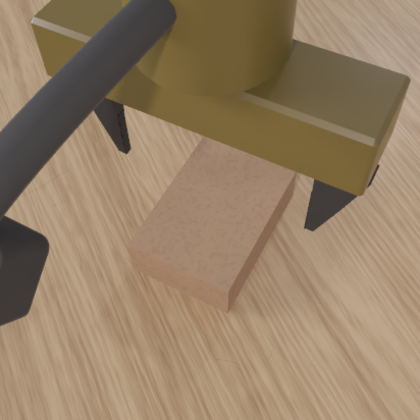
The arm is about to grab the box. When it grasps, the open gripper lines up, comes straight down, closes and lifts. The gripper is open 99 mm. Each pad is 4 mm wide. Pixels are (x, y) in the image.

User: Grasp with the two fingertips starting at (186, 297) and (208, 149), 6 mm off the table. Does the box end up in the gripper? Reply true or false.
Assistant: true
